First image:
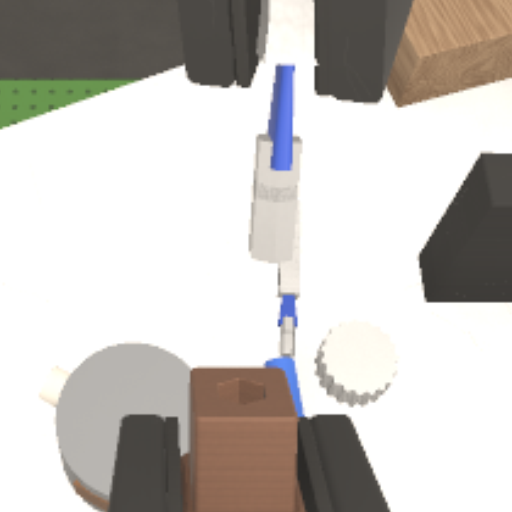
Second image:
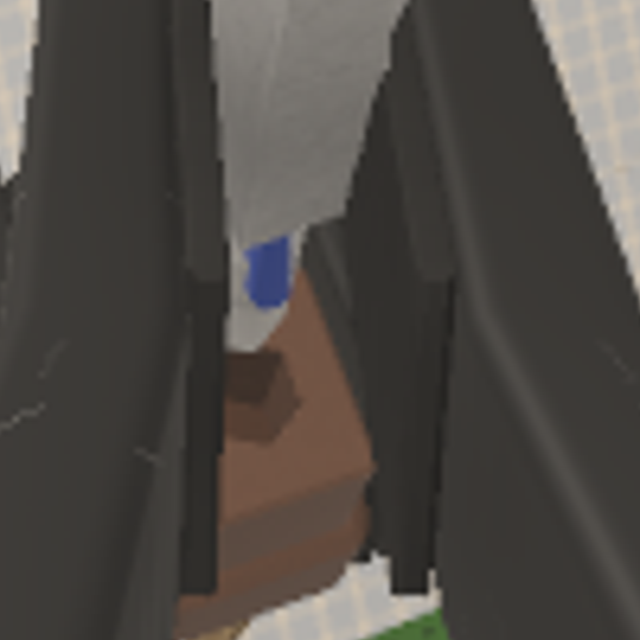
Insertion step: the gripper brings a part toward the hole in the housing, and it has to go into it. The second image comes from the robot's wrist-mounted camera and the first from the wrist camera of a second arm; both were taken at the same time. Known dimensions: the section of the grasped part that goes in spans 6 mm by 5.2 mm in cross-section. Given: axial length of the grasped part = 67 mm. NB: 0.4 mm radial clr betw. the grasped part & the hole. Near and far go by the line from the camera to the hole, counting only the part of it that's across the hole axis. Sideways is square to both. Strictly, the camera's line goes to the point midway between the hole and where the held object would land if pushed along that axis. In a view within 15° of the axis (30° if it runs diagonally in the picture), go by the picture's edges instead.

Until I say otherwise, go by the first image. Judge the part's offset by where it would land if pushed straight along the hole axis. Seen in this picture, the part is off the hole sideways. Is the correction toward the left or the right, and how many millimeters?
Toward the left, 3.1 mm
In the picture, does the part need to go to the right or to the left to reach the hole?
It needs to go to the left.
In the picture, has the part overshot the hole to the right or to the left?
It has overshot to the right.
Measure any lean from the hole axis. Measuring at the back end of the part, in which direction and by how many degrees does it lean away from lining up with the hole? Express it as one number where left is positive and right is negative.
-3°
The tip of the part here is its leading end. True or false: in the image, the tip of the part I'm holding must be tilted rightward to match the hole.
True
